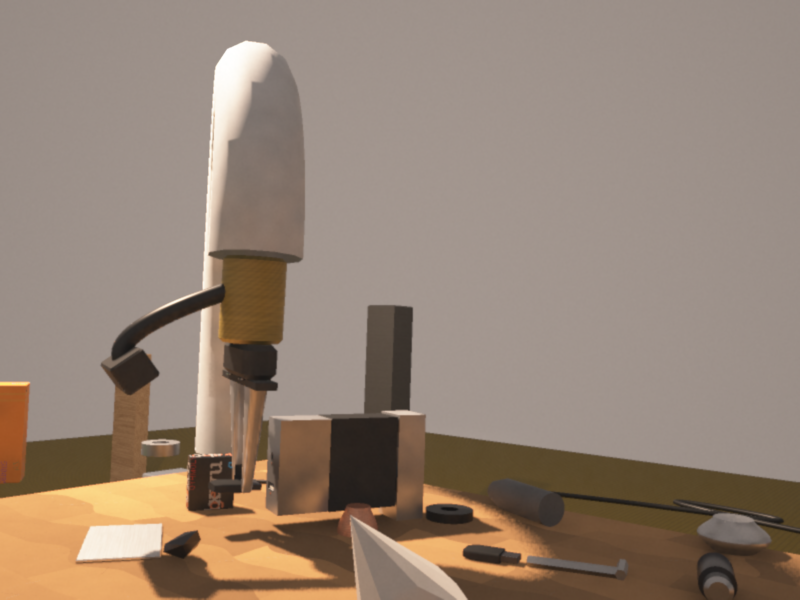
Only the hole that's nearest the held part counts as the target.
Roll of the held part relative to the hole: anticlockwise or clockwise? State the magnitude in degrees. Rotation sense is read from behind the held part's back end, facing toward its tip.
Can't tell exactly from this view: somewhere between 25° clockwise and 6° anticlockwise. I'd look again from closer, or from another side.
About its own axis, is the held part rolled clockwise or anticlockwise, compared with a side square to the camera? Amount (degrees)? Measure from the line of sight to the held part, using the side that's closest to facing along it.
Hard to tell from this view: somewhere between 38° clockwise and 7° clockwise. I'd look again from closer, or from another side.
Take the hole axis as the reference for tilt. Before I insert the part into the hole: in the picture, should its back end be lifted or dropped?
Dropped
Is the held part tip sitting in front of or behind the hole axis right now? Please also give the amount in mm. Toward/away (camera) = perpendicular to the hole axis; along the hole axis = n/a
Can't tell exactly from this view: probably between 7.0 mm in front and 4.0 mm behind. A closer look or another angle would help.
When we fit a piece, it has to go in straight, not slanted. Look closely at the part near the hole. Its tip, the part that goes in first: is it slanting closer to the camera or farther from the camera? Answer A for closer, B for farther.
B
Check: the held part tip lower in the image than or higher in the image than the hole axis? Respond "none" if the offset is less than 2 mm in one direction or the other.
none
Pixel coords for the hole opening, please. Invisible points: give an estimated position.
(270, 486)
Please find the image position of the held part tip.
(258, 485)
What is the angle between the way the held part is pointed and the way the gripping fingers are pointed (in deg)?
86°
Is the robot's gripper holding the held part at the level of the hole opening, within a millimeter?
no
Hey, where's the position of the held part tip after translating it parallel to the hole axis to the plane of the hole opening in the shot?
(270, 484)
